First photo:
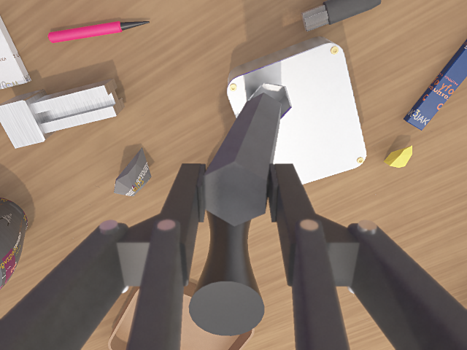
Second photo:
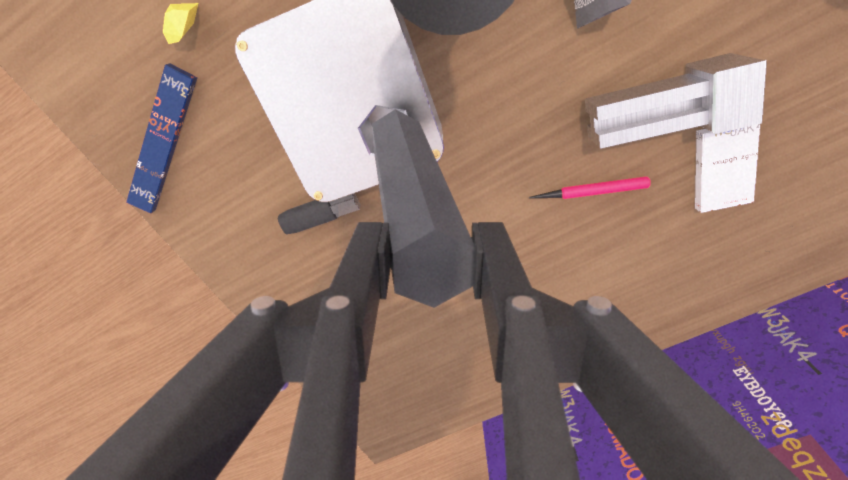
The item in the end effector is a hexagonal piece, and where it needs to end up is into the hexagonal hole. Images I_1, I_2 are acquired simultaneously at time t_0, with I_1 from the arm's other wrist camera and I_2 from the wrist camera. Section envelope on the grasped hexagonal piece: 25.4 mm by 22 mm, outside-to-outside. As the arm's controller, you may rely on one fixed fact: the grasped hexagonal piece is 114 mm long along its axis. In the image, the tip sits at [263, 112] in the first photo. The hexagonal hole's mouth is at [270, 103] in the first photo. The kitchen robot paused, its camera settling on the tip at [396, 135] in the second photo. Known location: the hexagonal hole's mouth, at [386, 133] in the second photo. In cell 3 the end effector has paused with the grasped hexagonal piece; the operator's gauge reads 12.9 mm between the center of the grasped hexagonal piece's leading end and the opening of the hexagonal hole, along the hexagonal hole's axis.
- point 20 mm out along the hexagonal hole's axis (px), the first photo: [273, 112]
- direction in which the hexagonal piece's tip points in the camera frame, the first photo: [0.16, -0.41, 0.90]
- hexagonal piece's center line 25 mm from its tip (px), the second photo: [401, 154]
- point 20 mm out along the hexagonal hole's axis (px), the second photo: [383, 144]
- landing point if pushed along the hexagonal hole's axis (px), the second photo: [397, 128]
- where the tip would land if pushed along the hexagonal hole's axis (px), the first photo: [261, 106]

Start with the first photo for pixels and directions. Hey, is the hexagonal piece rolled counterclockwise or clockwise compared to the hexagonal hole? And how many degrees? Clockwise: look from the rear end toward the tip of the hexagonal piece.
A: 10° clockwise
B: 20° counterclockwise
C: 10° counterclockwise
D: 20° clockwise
D

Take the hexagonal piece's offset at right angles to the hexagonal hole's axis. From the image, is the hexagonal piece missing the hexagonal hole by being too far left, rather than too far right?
Yes

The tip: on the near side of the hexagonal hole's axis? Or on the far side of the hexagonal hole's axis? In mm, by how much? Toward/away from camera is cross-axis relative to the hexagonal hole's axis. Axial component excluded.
0.7 mm to the far side

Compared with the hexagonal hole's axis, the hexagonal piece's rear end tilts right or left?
left

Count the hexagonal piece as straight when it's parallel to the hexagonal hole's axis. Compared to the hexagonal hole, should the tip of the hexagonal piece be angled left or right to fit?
Left.

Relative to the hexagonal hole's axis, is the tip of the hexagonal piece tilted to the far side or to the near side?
far side

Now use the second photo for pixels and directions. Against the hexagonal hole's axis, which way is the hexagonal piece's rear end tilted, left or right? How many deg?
9° right
